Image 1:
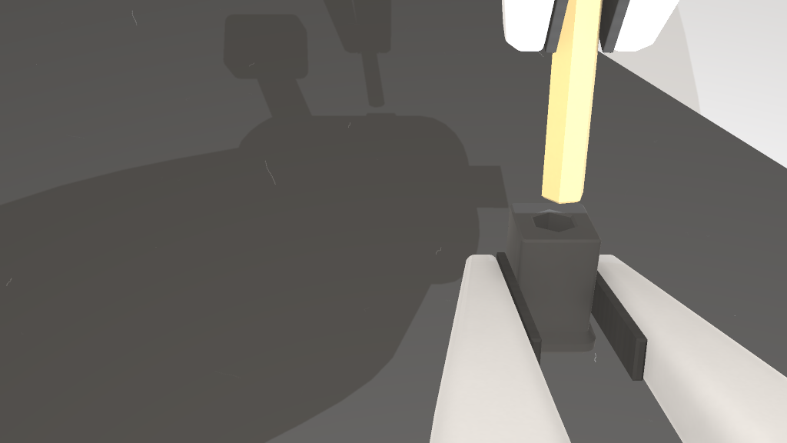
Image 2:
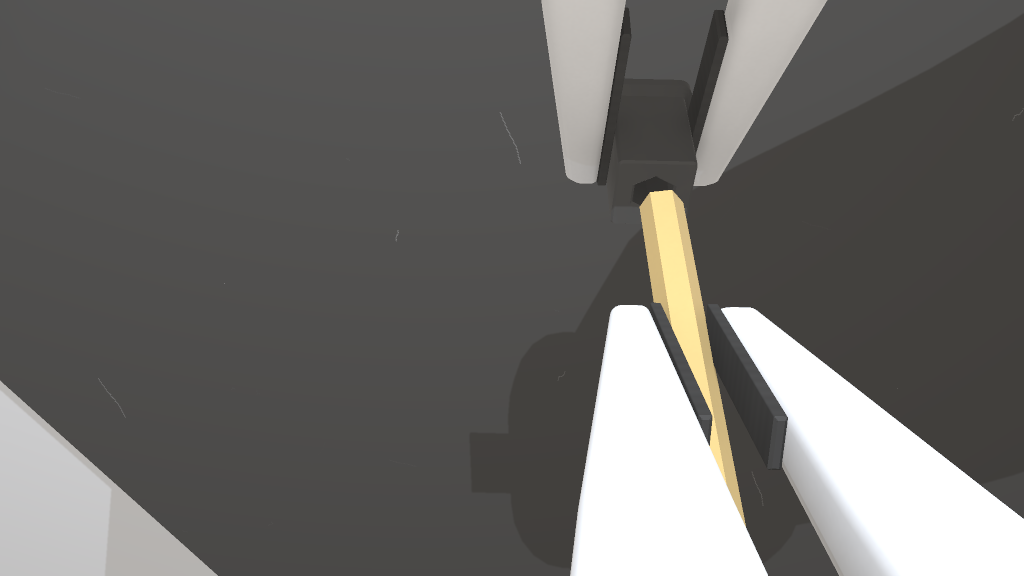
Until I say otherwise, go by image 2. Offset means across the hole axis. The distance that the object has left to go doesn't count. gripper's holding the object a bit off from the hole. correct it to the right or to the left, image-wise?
to the left
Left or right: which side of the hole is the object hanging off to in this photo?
right
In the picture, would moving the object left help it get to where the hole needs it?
Yes
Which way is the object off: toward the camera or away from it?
Toward the camera, 4 mm.
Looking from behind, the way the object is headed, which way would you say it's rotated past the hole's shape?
Clockwise.
